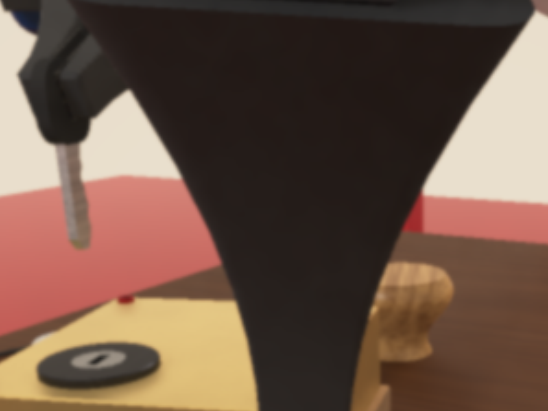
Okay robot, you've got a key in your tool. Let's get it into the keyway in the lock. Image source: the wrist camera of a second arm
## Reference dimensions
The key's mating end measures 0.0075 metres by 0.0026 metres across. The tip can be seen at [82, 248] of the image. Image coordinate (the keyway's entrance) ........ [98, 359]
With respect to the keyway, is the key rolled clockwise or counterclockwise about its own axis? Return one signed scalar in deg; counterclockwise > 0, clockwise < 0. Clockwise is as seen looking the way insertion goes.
0
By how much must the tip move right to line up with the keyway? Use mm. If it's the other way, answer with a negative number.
+0.1
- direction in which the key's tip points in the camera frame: [0.01, 0.93, 0.37]
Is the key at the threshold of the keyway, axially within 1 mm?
no
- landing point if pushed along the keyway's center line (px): [98, 359]
